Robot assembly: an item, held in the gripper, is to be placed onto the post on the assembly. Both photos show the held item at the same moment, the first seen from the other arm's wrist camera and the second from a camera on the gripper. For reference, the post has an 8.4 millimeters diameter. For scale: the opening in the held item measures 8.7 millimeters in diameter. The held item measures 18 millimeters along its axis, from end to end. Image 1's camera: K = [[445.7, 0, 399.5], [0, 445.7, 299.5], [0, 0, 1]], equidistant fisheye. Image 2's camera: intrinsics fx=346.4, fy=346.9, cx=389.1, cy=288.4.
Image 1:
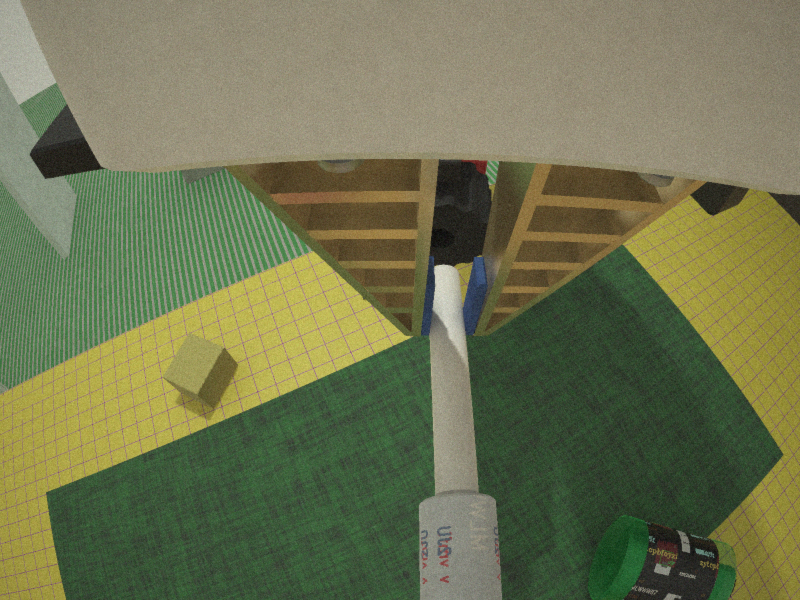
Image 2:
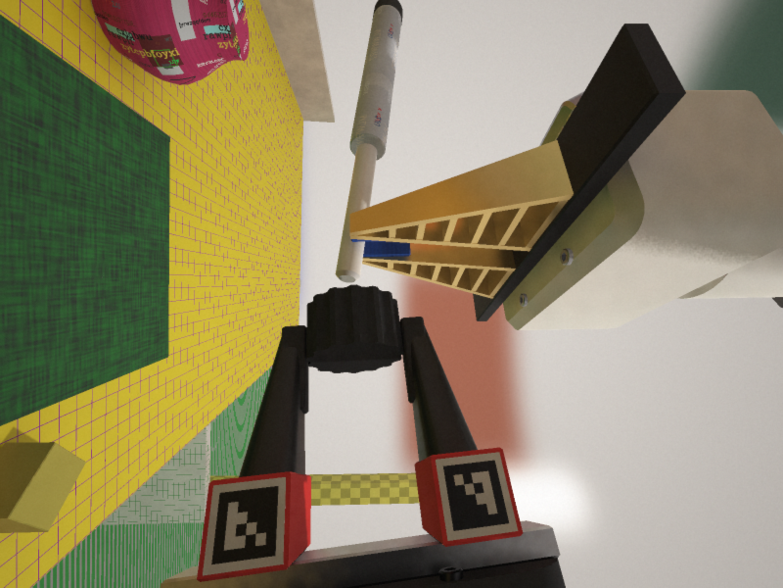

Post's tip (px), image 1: [442, 272]
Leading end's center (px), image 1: [438, 238]
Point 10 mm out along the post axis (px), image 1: [440, 245]
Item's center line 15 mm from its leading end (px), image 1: [441, 197]
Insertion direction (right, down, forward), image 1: [0.00, 0.78, -0.63]
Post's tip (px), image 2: [347, 279]
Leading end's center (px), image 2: [352, 307]
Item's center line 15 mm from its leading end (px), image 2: [355, 350]
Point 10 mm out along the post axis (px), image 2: [342, 306]
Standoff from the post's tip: 9.6 mm
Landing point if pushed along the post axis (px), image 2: [356, 280]
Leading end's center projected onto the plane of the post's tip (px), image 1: [440, 264]
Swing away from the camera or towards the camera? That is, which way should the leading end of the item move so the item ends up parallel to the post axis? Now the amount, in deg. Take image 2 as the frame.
Towards, 6.6°
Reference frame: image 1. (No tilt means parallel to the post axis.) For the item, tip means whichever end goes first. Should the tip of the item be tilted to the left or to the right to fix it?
The tip should be tilted to the right.
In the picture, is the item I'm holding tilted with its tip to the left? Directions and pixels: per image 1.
Yes
